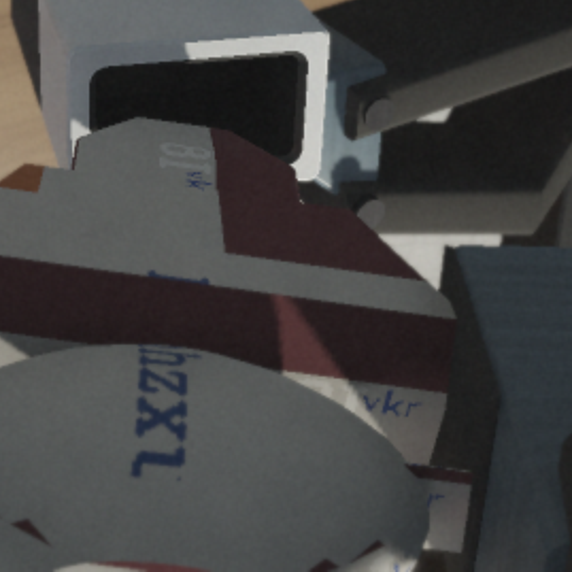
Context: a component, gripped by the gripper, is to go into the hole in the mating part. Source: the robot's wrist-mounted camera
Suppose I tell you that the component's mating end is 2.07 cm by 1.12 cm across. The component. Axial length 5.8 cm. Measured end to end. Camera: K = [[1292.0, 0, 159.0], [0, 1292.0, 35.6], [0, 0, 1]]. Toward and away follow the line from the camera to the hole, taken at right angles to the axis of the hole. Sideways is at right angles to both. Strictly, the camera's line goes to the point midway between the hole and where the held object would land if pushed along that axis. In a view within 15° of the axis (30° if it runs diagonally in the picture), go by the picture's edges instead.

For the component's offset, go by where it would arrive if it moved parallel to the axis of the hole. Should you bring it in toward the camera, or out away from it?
In toward the camera
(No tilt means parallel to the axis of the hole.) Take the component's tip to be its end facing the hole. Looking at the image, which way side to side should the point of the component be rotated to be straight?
Left
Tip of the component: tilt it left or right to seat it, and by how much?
Left by 13°
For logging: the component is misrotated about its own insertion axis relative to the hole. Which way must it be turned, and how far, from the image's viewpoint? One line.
counterclockwise 8 degrees
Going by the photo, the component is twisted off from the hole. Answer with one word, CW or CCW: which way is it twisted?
CW
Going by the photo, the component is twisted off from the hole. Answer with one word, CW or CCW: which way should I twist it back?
CCW
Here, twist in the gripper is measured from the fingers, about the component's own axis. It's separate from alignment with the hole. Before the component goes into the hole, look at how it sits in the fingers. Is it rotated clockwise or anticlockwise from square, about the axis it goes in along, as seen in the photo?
It's rotated clockwise from square.
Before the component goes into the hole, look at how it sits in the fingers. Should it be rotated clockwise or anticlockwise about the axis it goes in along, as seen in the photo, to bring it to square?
It should be rotated anticlockwise.
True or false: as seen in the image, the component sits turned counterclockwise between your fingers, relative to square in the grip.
False
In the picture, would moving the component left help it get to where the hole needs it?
No
